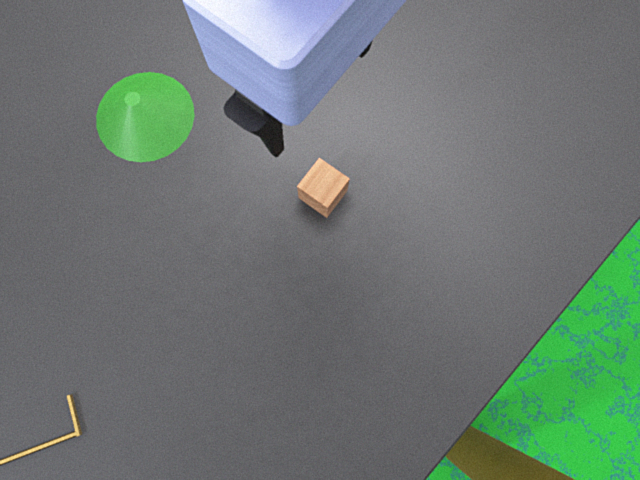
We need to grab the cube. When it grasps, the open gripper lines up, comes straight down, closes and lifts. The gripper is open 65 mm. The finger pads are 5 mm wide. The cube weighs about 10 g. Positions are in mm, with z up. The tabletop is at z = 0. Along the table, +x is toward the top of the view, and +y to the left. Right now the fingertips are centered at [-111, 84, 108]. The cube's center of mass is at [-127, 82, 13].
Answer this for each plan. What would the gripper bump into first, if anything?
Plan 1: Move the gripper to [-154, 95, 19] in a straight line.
The cube
